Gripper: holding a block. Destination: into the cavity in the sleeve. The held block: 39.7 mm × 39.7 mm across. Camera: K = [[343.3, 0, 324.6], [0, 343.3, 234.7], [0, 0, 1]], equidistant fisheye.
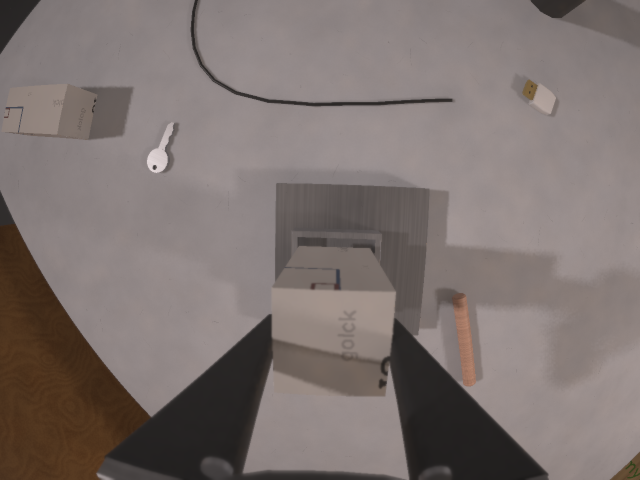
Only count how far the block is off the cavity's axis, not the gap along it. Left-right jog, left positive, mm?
-1.0 mm

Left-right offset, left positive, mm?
1.0 mm

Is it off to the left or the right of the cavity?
left
